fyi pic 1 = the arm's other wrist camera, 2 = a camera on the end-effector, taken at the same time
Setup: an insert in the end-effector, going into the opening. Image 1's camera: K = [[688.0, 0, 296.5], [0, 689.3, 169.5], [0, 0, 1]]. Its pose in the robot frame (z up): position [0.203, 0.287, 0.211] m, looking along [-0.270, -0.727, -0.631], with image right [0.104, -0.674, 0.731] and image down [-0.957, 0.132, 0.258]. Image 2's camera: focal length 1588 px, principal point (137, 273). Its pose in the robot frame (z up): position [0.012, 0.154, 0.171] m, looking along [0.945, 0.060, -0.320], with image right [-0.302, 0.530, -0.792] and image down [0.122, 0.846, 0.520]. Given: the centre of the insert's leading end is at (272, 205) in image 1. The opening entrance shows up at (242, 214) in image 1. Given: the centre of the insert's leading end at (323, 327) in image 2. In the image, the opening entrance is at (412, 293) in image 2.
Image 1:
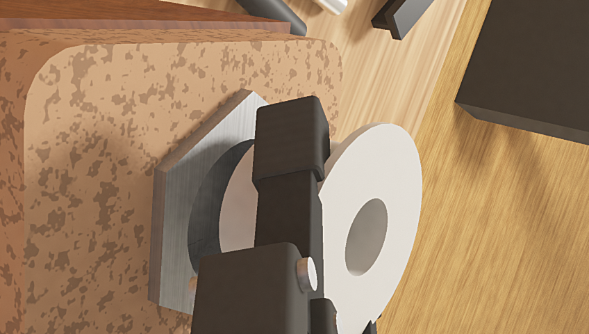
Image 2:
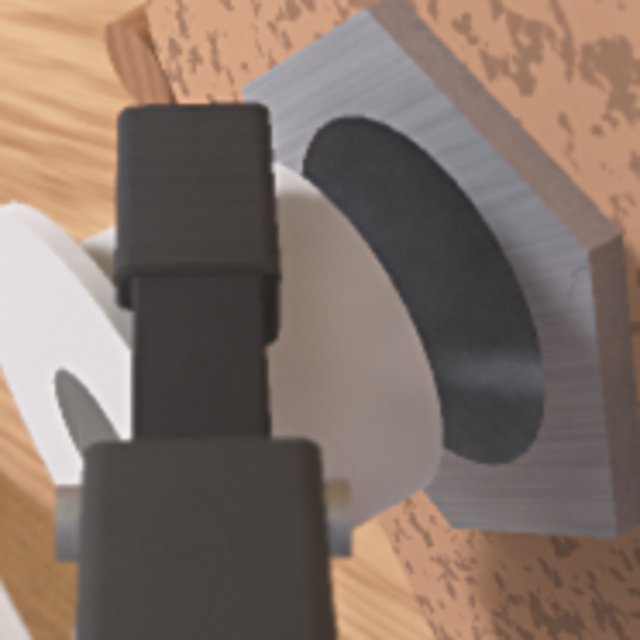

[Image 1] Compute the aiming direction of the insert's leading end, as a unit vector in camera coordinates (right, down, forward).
[-0.80, -0.23, 0.56]

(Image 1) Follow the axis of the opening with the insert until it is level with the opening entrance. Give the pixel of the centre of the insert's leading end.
(245, 196)

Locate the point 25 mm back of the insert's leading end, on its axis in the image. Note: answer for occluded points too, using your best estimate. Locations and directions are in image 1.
(366, 237)

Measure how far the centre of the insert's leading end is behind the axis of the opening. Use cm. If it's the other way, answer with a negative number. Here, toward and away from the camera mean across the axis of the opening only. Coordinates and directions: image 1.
-0.12

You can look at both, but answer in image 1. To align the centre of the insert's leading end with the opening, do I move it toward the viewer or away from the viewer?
Away

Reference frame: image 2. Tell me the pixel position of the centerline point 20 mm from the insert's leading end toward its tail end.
(148, 424)

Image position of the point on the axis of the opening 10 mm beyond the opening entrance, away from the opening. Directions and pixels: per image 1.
(276, 226)

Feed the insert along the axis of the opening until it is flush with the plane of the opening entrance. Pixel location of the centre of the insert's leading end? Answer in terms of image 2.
(389, 292)

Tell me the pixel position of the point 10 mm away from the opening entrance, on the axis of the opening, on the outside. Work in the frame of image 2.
(328, 338)

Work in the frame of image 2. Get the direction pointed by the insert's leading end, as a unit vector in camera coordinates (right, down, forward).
[0.85, -0.43, 0.31]

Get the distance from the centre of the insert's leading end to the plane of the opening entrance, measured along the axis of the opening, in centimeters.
0.80 cm
